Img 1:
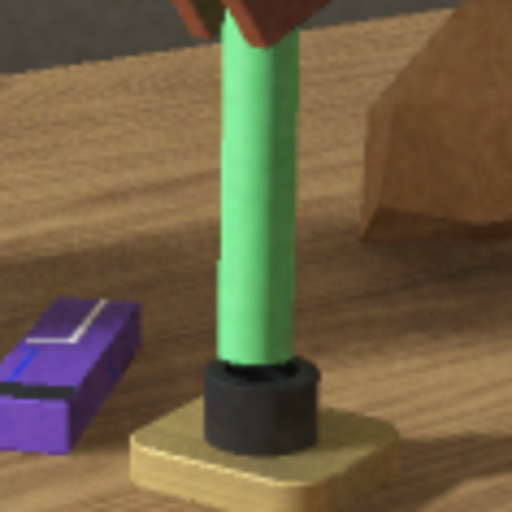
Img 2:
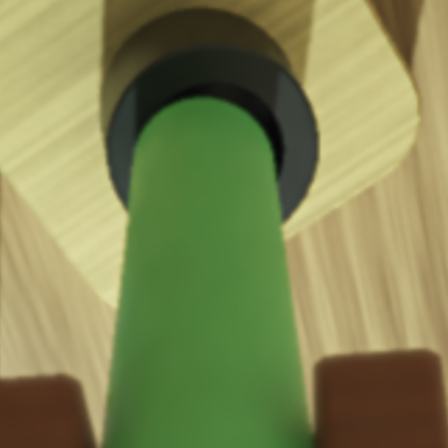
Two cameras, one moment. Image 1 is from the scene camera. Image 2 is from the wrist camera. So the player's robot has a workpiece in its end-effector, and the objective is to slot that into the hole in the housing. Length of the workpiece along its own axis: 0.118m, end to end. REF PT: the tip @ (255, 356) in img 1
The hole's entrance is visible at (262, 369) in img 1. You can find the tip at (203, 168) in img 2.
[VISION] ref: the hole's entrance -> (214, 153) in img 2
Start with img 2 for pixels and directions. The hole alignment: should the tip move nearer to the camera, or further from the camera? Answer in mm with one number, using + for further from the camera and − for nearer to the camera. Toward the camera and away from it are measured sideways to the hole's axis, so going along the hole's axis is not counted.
0
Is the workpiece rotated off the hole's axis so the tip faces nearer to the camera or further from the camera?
further
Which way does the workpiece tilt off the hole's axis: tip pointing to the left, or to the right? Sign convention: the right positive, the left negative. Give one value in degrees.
5
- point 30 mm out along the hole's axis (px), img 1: (264, 214)
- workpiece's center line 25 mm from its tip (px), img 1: (258, 224)
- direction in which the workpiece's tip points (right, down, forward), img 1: [-0.01, 0.99, 0.15]
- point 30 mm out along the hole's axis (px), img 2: (253, 272)
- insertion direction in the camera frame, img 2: [-0.15, -0.56, 0.81]
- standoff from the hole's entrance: 2 mm
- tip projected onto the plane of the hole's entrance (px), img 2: (201, 161)
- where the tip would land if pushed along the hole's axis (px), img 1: (255, 367)
